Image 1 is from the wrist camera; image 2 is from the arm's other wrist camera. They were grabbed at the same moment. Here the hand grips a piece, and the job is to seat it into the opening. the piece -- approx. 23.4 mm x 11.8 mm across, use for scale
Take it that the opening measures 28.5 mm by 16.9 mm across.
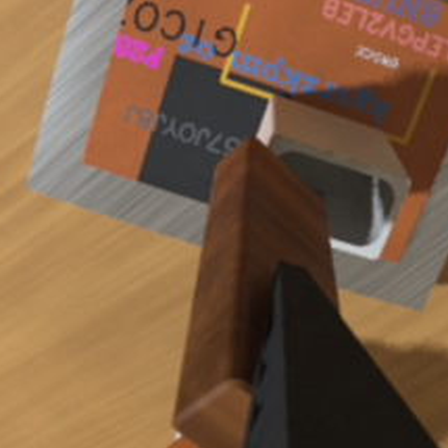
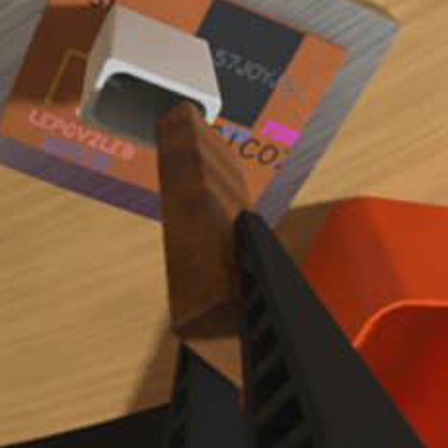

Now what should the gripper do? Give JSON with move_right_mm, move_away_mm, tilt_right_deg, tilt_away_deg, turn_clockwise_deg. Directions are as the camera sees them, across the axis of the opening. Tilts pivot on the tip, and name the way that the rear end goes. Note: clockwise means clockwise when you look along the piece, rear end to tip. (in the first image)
{"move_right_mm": 11.8, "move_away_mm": 6.6, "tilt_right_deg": 1, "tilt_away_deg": -5, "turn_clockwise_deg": -27}
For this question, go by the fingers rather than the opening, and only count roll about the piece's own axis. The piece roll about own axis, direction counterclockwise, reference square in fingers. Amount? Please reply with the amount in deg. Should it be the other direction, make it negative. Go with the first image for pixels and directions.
-27.2
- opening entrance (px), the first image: [327, 200]
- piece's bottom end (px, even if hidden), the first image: [271, 186]
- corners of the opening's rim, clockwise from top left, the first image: [279, 145], [401, 185], [373, 251], [254, 214]
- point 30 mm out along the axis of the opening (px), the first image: [341, 260]
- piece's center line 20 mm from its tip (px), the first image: [270, 232]
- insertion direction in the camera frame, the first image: [0.00, -0.27, 0.96]
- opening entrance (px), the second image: [149, 112]
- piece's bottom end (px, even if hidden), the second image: [196, 141]
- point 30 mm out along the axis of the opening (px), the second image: [151, 179]
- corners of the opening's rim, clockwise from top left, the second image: [112, 66], [212, 105], [184, 155], [87, 118]
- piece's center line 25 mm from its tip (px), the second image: [206, 192]
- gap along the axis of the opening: 0.5 cm
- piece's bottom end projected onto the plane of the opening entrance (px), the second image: [194, 131]
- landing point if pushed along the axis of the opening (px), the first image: [271, 179]
